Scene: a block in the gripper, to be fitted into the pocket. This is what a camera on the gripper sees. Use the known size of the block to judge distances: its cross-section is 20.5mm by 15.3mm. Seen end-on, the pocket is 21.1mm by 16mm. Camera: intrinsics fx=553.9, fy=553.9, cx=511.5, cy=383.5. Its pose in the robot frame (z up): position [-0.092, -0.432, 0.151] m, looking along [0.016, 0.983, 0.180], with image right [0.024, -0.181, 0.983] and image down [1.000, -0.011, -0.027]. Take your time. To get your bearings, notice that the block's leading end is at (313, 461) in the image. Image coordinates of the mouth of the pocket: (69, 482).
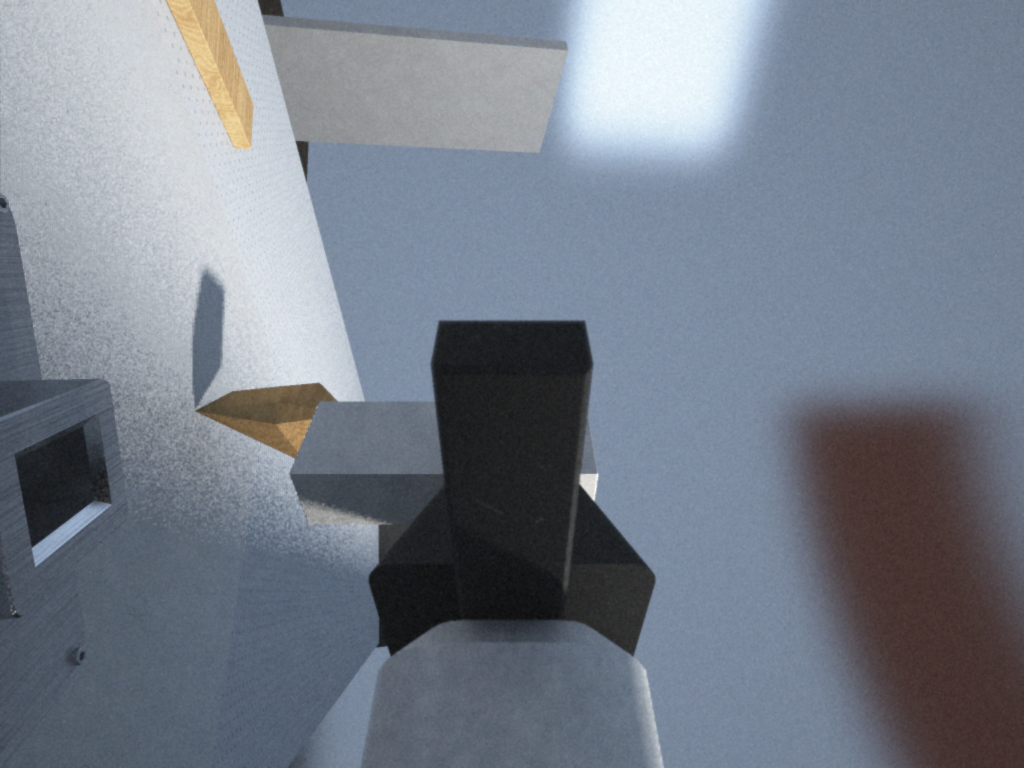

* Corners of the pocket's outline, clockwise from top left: (24, 461), (94, 425), (105, 499), (40, 550)
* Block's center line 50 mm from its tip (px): (552, 461)
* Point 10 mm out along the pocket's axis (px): (129, 479)
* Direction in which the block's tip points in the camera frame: [-1.00, 0.00, 0.00]
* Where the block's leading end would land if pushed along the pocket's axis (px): (85, 472)
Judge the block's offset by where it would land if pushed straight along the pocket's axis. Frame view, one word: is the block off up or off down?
up
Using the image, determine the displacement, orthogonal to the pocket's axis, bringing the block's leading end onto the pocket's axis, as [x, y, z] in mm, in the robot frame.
[1.0, -5.2, 0.0]
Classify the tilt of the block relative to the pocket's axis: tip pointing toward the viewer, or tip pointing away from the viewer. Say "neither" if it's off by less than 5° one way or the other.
Away
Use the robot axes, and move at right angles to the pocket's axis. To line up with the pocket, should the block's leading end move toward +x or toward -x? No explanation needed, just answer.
+x
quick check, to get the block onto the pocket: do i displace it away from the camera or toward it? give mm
toward the camera, 5 mm
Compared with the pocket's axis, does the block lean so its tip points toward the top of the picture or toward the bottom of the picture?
Up
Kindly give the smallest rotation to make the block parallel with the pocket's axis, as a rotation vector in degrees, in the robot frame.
[-10, -1, 0]
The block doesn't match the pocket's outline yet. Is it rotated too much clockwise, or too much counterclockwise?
It's rotated too much counterclockwise.
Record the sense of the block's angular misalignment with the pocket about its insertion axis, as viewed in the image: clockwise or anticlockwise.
anticlockwise
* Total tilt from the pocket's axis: 10°
